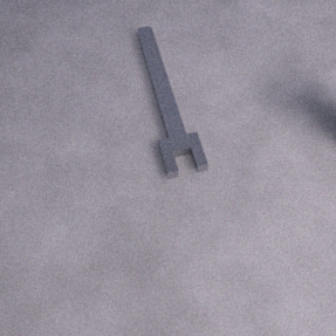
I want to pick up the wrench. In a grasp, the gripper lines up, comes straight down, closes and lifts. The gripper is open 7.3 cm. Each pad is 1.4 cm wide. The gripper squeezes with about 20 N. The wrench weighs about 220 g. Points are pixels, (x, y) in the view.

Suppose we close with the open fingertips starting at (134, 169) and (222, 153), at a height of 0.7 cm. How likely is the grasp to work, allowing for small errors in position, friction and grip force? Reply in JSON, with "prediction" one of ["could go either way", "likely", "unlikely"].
{"prediction": "could go either way"}
